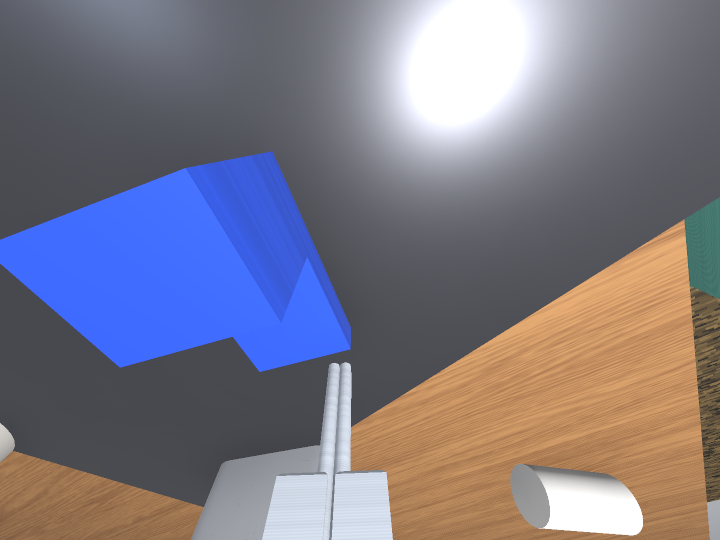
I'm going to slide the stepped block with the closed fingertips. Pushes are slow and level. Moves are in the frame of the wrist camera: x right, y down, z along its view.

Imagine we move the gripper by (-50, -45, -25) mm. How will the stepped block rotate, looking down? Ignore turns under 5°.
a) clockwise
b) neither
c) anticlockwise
a

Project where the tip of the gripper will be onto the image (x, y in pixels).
(191, 270)

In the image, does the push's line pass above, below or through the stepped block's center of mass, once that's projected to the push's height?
Below it
